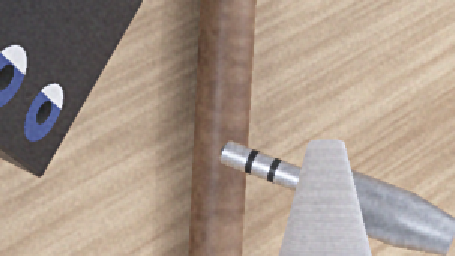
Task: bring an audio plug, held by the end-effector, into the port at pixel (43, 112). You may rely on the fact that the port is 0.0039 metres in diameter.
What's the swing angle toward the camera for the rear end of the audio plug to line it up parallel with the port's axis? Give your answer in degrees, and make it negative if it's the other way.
1.0

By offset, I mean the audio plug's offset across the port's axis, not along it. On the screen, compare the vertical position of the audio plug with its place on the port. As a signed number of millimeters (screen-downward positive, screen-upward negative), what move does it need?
+6.4 mm

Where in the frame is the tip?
[223, 150]

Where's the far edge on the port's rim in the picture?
[49, 115]

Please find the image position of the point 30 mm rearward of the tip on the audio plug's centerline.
[419, 225]

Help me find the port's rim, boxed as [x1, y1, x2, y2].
[35, 100, 51, 124]

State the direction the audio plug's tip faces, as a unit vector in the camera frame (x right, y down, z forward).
[-0.92, -0.35, 0.18]

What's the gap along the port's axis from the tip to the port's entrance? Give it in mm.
27.3 mm

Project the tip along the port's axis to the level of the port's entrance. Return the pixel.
[63, 73]
